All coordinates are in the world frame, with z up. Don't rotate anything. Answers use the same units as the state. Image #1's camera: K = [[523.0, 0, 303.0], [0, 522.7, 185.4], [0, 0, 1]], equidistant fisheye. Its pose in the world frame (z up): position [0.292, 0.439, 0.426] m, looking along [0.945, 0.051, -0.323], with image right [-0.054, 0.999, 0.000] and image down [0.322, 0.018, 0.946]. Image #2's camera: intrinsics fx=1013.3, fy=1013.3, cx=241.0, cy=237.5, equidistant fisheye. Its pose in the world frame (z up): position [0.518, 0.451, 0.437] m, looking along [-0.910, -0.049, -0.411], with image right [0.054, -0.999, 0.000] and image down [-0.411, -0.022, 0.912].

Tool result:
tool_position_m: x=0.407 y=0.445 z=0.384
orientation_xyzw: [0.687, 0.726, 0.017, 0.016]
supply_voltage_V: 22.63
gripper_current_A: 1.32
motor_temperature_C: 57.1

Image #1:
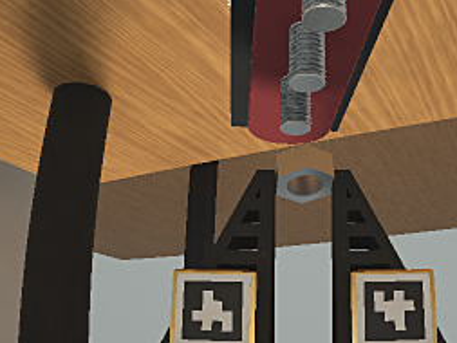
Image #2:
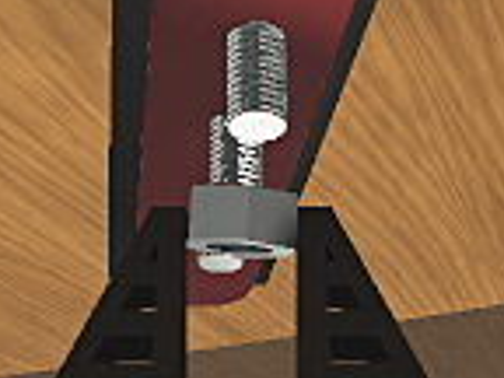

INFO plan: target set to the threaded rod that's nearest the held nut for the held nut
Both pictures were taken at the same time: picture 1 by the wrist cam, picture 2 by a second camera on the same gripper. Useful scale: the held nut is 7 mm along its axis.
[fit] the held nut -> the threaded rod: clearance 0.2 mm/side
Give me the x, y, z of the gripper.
x=0.407 y=0.445 z=0.384

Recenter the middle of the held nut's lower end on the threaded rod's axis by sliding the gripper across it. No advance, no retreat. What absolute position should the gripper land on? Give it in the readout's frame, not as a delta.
x=0.408 y=0.443 z=0.384

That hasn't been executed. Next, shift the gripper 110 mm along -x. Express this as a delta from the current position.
x=-0.110 y=0.000 z=0.000
